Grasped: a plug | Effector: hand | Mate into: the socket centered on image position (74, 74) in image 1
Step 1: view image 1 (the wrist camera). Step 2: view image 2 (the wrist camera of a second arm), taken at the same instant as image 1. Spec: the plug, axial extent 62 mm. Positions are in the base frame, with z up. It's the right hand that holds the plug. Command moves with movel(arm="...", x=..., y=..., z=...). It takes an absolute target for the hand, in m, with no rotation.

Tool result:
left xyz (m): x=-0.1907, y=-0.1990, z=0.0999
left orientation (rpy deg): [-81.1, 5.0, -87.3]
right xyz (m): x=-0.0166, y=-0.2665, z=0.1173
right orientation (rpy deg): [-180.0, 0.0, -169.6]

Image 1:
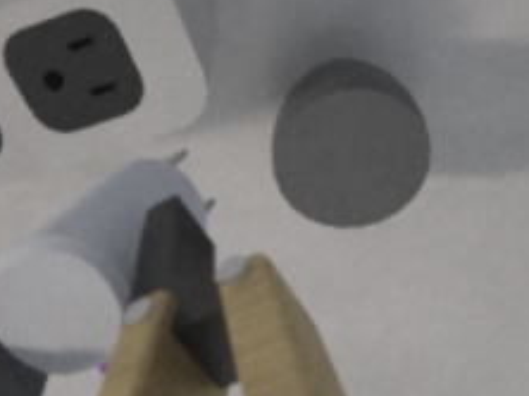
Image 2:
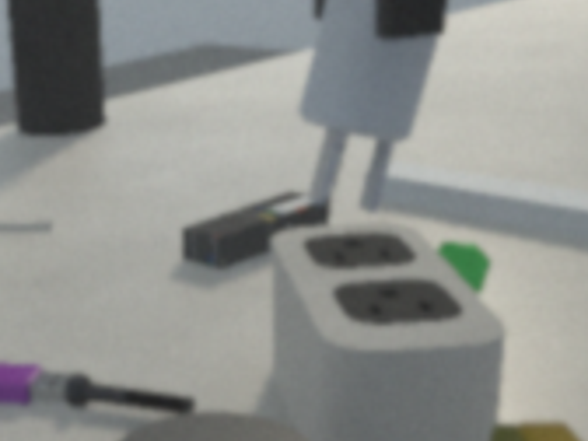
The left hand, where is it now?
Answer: x=-0.1907, y=-0.1990, z=0.0999

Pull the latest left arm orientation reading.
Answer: [-81.1, 5.0, -87.3]

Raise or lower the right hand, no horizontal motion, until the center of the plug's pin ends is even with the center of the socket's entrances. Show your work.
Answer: Now at x=-0.0166, y=-0.2665, z=0.1173
Move by x=0.0000, y=0.0000, z=-0.0345
x: -0.0166 + 0.0000 = -0.0166
y: -0.2665 + 0.0000 = -0.2665
z: 0.1173 - 0.0345 = 0.0828
Answer: movel(arm="right", x=-0.0166, y=-0.2665, z=0.0828)
